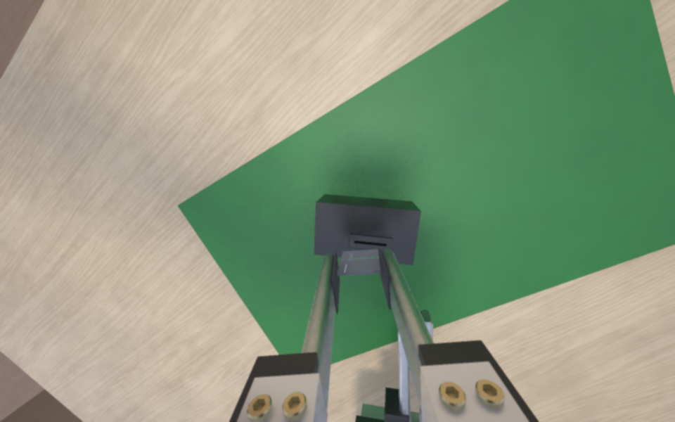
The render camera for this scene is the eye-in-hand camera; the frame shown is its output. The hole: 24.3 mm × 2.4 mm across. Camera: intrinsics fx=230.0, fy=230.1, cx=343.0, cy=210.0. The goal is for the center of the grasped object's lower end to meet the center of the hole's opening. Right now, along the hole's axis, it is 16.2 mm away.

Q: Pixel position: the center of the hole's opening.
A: (370, 243)
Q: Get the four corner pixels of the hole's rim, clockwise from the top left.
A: (354, 240), (386, 243), (386, 246), (354, 243)
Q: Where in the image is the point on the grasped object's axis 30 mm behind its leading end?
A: (358, 271)
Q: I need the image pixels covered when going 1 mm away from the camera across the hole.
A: 1.2
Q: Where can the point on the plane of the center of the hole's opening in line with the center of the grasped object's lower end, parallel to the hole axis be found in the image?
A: (361, 242)
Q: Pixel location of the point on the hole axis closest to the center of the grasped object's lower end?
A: (370, 252)
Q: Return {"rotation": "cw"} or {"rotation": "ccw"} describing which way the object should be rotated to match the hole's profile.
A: {"rotation": "cw"}
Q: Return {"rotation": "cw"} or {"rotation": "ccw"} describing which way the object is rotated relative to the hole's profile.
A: {"rotation": "ccw"}
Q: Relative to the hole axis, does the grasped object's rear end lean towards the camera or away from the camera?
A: Towards
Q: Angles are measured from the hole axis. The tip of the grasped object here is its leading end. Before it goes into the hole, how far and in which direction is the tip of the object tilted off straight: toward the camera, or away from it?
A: 2.8° away from the camera
